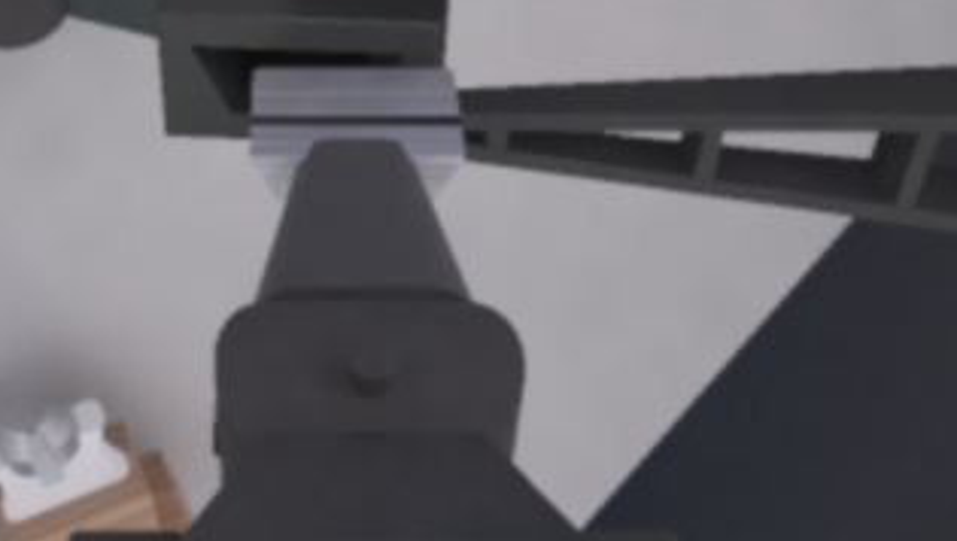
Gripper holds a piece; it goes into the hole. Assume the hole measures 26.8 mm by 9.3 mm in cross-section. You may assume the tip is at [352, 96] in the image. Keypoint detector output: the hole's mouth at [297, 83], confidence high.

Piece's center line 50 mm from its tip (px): [363, 356]
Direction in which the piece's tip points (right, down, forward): [0.00, -0.73, 0.68]
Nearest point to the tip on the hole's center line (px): [296, 90]
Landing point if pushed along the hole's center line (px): [353, 89]
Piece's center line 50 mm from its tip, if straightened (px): [327, 358]
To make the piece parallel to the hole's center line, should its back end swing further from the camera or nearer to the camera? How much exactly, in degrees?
Further, 1°
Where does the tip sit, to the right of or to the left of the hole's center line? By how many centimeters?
Right, 0.7 cm
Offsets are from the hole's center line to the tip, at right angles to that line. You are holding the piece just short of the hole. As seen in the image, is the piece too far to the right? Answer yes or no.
Yes
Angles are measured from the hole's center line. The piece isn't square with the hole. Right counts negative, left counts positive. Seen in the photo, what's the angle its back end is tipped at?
-4°
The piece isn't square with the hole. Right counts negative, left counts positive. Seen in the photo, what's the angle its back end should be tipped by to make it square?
4°
